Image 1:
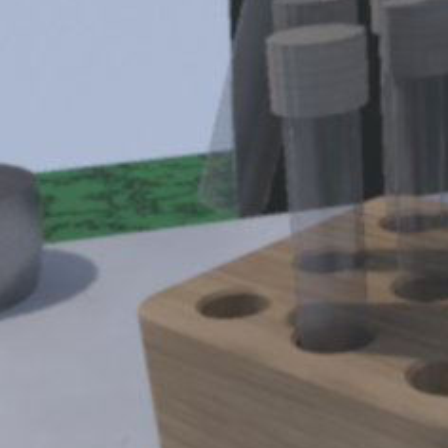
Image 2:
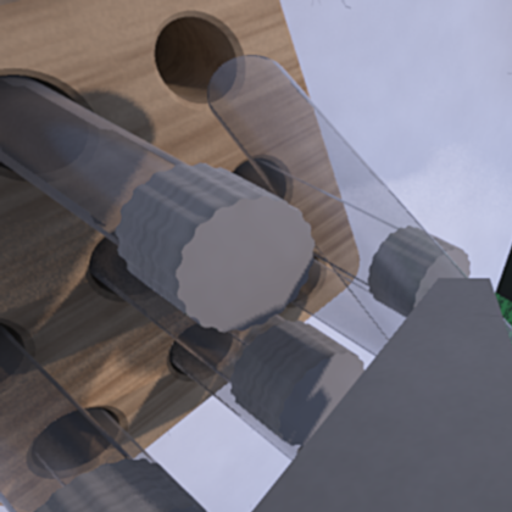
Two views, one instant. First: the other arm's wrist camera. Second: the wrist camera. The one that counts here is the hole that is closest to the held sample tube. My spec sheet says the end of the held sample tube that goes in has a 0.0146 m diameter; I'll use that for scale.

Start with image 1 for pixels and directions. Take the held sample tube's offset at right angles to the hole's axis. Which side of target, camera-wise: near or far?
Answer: Near.

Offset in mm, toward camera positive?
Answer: 5.9 mm

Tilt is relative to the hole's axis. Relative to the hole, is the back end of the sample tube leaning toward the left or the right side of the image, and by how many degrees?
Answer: Toward the right side, 20 degrees

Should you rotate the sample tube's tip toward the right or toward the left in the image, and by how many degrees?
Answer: Toward the right, 20°

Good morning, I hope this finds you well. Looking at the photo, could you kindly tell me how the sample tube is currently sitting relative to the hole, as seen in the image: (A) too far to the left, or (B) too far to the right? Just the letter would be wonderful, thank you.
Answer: B

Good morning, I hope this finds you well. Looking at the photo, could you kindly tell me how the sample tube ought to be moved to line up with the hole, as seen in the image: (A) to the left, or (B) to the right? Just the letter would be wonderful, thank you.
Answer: A
